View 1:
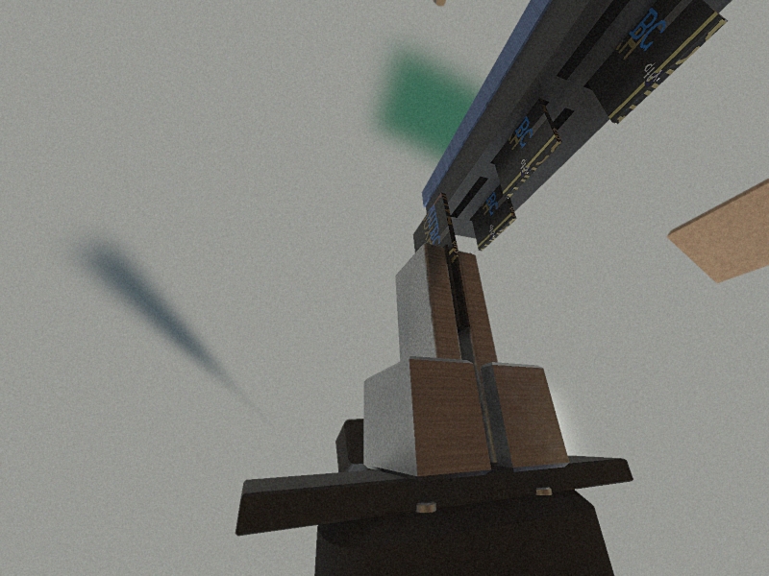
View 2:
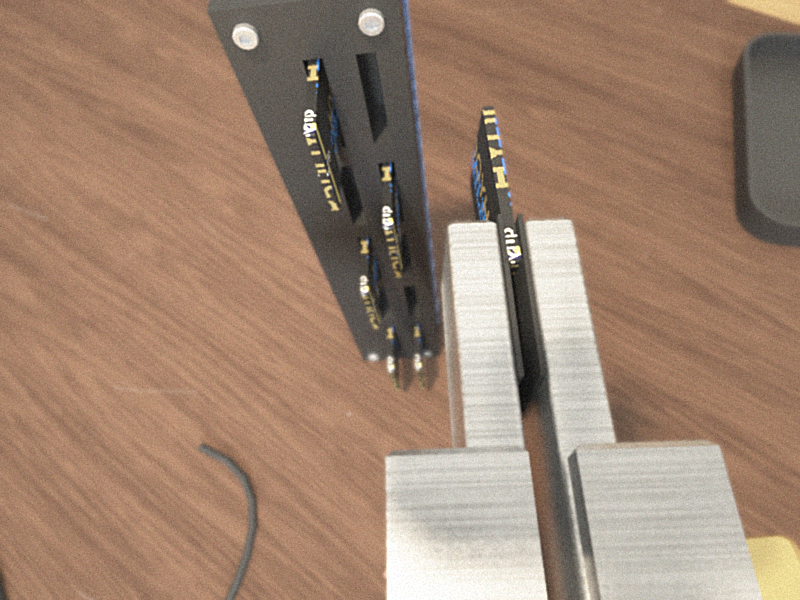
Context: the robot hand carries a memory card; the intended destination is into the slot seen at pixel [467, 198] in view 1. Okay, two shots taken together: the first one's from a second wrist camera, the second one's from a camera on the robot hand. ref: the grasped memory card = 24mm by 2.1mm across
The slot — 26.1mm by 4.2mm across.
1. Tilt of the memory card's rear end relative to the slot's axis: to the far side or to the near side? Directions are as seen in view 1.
near side
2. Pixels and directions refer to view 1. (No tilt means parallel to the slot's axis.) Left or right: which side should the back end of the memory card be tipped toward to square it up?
Left
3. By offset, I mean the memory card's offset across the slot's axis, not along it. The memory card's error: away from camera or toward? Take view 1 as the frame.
Toward the camera.
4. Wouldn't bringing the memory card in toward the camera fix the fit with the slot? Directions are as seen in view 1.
No
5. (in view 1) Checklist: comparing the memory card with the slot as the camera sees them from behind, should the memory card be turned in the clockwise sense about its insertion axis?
No
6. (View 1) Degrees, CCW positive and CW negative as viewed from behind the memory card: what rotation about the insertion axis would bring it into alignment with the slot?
5°
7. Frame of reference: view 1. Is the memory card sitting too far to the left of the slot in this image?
Yes
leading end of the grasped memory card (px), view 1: [428, 215]
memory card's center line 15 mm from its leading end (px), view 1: [432, 241]
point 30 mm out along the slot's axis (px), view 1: [479, 252]
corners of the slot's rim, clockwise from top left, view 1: [480, 176], [488, 178], [457, 218], [449, 216]
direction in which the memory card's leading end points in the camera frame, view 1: [-0.02, -0.83, 0.56]
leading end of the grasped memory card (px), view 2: [479, 144]
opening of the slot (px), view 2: [374, 102]
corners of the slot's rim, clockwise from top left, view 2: [355, 54], [375, 52], [391, 143], [374, 144]
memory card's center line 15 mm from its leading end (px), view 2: [490, 208]
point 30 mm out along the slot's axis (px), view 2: [376, 214]
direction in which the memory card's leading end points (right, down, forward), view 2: [-0.09, -0.94, 0.34]
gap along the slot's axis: 14.8 mm
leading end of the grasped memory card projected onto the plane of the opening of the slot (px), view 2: [473, 92]
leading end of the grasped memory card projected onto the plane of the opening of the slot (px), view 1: [424, 189]
